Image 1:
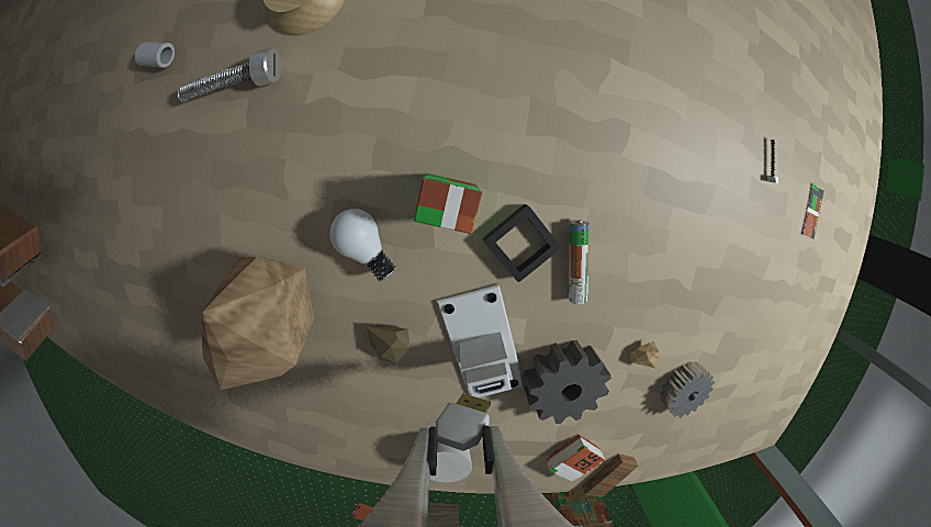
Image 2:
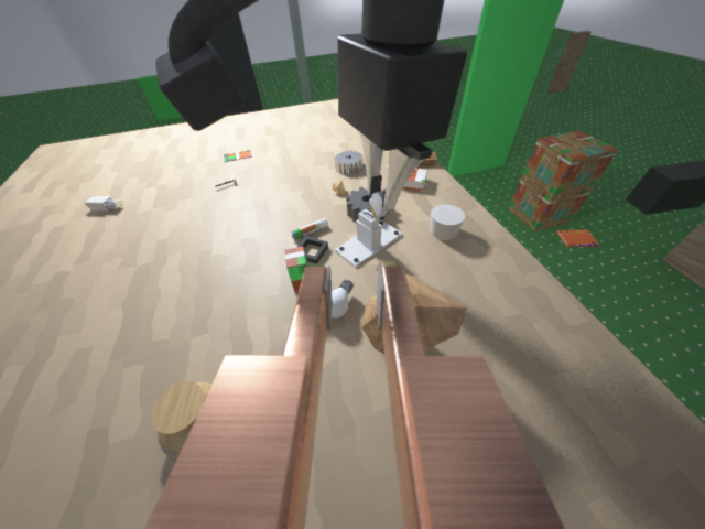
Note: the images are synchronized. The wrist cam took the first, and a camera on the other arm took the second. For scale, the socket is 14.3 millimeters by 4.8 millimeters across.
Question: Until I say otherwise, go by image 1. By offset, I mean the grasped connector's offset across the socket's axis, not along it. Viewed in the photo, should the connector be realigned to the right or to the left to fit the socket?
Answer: Right

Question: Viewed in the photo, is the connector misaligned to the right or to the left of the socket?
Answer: Left

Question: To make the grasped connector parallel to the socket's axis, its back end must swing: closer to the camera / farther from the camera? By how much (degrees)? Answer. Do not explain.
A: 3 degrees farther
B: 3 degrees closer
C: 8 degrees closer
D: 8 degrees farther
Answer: B

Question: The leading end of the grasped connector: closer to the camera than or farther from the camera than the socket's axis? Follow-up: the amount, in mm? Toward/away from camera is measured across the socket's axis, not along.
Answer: 1 mm farther

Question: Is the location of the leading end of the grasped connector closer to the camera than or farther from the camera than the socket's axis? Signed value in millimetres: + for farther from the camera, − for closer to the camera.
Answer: 1

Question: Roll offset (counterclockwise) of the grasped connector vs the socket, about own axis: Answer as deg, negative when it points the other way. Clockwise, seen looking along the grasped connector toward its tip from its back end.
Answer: -15

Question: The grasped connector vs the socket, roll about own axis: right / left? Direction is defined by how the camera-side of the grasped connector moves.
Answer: Right

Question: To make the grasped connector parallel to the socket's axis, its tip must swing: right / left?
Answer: Left

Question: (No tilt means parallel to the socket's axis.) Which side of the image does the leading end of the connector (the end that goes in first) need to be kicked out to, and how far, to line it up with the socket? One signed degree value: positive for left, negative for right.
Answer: 27°
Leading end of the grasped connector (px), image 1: (476, 400)
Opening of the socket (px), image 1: (489, 387)
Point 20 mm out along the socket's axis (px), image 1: (494, 415)
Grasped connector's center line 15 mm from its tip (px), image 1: (463, 422)
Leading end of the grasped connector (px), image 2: (374, 212)
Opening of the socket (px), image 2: (368, 215)
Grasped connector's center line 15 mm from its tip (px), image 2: (379, 204)
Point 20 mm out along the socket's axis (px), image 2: (368, 198)
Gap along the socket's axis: 7 mm
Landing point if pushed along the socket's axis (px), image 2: (373, 218)
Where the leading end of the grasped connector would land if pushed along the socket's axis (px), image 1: (475, 391)
